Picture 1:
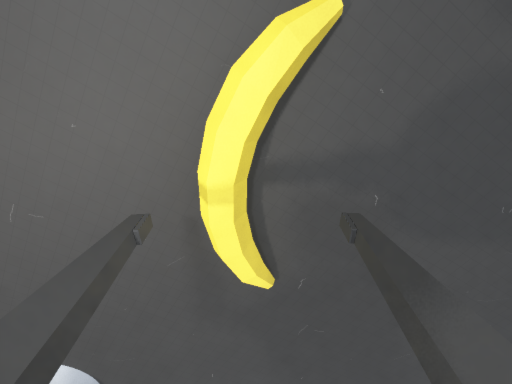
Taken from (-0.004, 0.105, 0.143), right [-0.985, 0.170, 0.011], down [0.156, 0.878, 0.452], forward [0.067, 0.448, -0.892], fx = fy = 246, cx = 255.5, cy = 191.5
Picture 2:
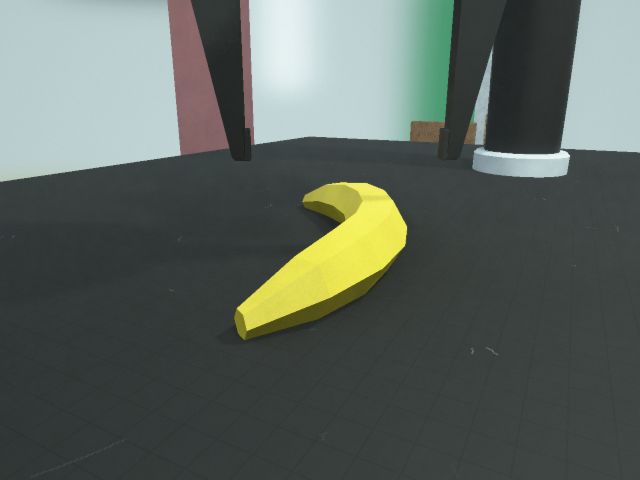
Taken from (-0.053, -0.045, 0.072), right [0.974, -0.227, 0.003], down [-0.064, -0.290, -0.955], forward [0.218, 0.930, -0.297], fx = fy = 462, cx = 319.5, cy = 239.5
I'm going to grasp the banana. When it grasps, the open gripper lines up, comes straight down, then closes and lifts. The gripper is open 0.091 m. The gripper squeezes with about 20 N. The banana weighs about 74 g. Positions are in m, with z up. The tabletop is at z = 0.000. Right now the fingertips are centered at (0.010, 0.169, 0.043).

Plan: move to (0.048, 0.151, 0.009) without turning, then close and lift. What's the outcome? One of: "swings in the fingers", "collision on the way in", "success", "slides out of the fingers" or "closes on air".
success
